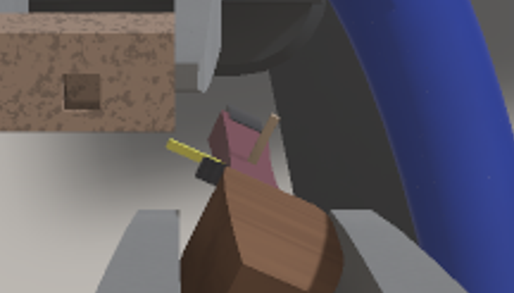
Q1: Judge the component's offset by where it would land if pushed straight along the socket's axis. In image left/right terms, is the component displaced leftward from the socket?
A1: No
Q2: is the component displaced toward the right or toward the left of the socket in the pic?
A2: toward the right
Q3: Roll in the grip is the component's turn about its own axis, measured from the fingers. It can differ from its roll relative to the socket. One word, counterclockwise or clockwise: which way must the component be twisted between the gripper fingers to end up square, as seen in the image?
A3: counterclockwise
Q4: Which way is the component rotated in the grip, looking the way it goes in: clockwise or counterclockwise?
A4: clockwise
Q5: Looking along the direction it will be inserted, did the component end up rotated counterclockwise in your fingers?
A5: No
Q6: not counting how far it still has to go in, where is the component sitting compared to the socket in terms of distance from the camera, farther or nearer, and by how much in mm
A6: farther, 1 mm
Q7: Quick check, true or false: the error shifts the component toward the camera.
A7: False
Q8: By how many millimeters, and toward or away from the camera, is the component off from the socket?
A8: 1 mm away from the camera.
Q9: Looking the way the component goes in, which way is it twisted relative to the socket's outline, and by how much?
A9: Clockwise, 25°
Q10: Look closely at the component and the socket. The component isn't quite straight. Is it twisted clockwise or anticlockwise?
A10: clockwise
